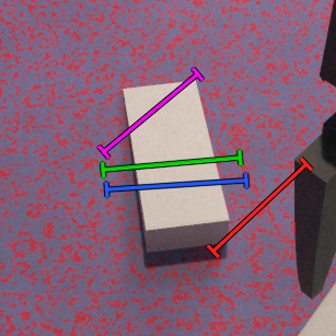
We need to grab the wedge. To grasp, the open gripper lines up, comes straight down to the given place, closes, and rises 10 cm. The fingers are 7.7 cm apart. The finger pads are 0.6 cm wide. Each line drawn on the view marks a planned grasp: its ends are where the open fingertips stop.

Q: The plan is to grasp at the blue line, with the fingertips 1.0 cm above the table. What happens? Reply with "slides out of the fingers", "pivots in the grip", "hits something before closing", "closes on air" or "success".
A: success
